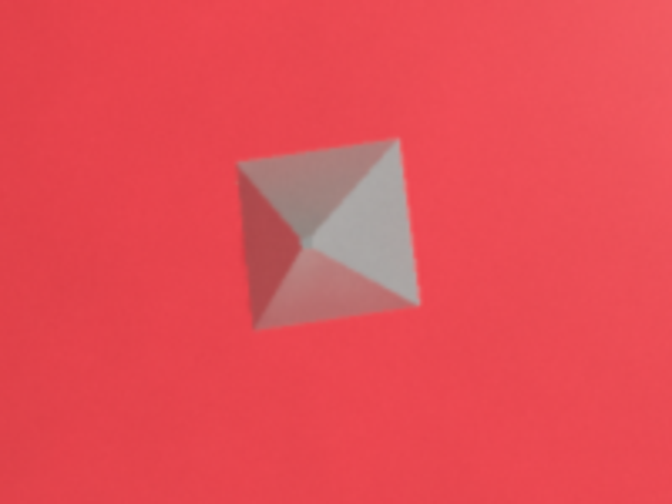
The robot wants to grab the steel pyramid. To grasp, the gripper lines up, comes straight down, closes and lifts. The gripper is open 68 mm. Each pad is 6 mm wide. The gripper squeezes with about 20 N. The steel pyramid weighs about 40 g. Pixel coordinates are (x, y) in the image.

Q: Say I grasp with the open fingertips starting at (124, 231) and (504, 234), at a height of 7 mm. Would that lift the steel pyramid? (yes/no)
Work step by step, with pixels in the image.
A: Way in: clear.
The fingers overlap it by 8 mm from their tips.
They meet a corner or a slope.
That's too steep for friction to hold.
Answer: no
